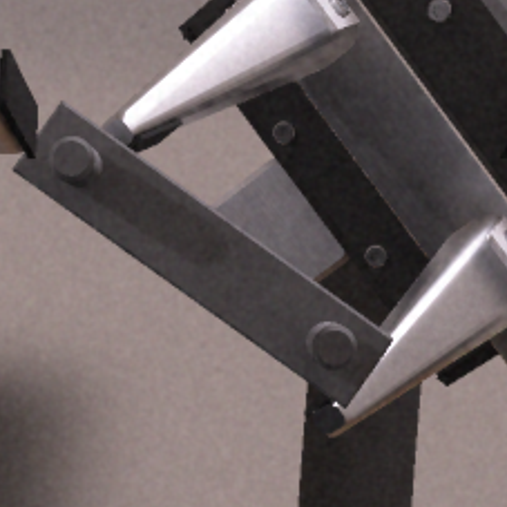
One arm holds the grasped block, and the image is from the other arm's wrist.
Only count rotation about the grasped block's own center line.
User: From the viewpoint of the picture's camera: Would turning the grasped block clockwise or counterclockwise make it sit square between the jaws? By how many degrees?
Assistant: 18° clockwise
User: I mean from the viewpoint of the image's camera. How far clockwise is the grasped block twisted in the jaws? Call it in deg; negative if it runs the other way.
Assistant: -18
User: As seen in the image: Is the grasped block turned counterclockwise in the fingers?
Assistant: Yes
